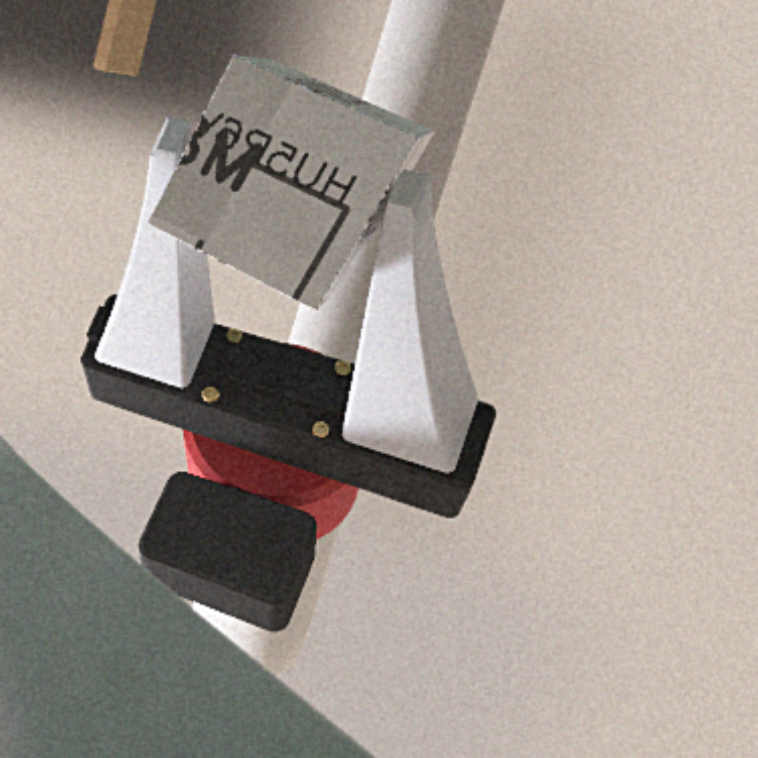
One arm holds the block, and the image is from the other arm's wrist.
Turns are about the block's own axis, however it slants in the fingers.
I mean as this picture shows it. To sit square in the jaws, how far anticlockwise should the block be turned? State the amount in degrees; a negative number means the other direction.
13
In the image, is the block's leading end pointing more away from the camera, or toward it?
Toward
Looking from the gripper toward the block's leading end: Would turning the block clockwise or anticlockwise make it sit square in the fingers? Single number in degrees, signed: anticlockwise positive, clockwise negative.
-13
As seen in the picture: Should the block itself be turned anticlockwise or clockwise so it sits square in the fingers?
Anticlockwise
